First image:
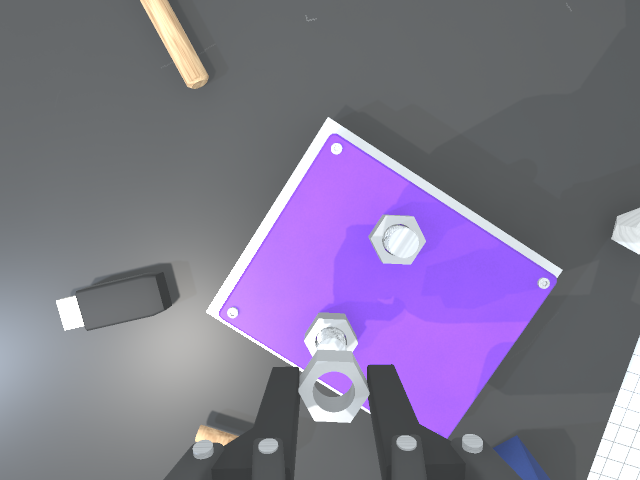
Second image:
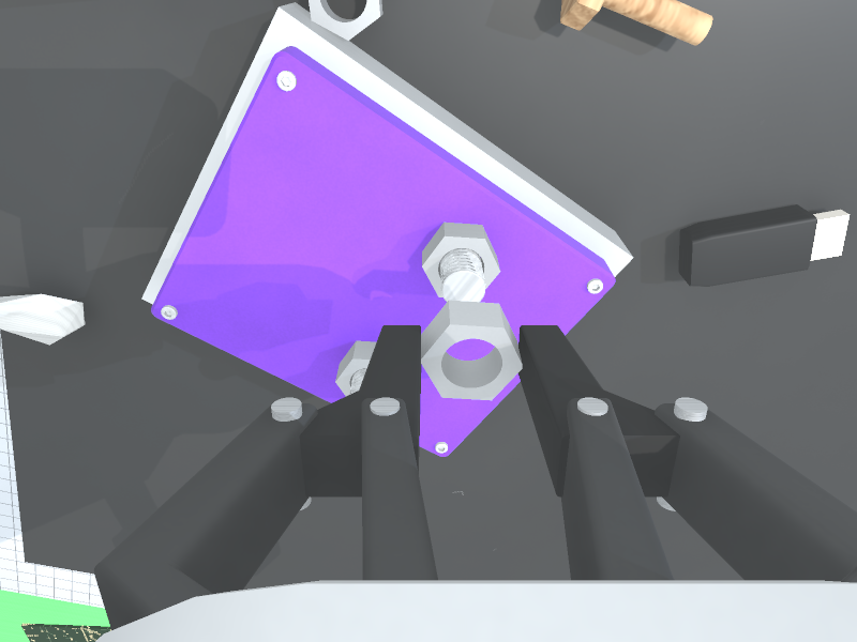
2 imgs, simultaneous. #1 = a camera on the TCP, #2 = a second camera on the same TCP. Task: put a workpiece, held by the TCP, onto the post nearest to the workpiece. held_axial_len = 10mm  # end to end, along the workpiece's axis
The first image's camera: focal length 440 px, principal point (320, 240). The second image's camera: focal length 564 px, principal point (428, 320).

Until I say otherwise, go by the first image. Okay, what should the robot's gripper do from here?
It's lined up and straight, so push it straight on.
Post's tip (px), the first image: (331, 352)
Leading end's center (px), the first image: (333, 378)
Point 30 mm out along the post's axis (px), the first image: (333, 386)
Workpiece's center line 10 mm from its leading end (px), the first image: (333, 391)
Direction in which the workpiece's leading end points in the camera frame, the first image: [0.00, -0.10, 1.00]
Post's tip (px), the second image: (463, 290)
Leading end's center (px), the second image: (469, 337)
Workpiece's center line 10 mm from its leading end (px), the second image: (471, 363)
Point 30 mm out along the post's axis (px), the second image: (470, 357)
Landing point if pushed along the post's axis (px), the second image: (463, 289)
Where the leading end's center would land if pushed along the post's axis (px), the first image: (331, 353)
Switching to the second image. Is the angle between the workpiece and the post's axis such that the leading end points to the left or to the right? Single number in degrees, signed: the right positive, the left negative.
0
